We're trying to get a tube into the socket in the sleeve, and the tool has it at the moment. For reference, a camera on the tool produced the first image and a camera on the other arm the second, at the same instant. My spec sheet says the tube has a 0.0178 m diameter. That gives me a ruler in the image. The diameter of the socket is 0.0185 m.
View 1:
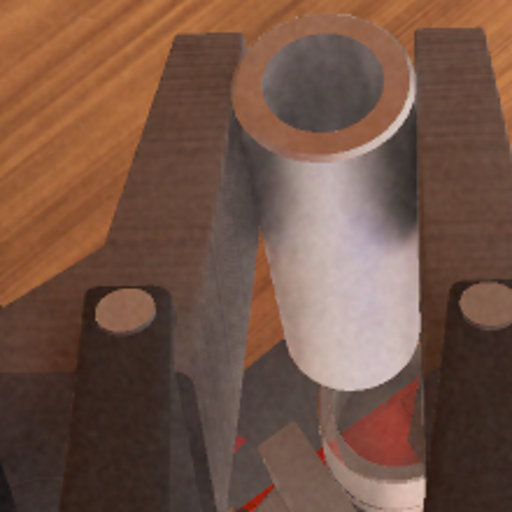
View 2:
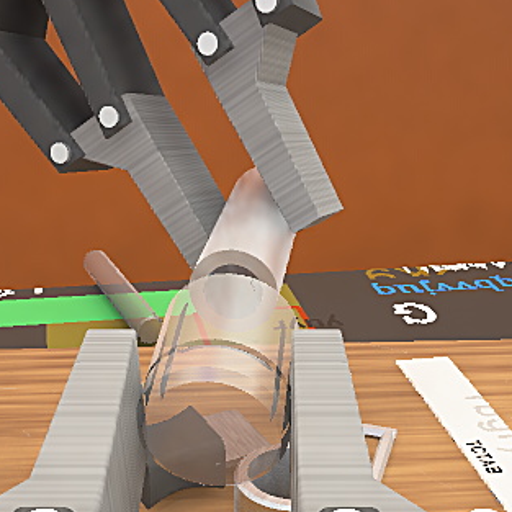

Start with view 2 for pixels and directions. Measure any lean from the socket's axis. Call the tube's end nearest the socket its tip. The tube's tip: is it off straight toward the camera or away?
Toward, by 6°.
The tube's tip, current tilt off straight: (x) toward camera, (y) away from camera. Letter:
x
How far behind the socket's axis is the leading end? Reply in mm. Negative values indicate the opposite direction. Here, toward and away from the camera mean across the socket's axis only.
7.0
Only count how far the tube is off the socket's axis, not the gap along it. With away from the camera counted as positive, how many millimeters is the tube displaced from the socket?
7.0 mm
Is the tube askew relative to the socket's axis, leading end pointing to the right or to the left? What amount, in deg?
4° left
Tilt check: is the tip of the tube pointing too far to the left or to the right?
left
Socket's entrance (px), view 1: (395, 403)
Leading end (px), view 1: (352, 326)
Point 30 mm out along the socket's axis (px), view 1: (398, 340)
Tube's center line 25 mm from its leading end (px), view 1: (341, 233)
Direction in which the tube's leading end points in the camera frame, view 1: [0.03, 0.56, 0.83]
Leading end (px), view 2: (233, 292)
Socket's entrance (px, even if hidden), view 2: (231, 331)
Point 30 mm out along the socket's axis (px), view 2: (248, 246)
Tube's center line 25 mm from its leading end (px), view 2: (250, 244)
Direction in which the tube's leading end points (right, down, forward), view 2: [-0.12, 0.53, -0.84]
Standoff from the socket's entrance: 23.5 mm
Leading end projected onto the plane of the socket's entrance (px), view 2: (218, 362)
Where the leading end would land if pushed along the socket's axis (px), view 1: (355, 377)
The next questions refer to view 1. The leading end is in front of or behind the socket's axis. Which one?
Behind
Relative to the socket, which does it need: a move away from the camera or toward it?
toward
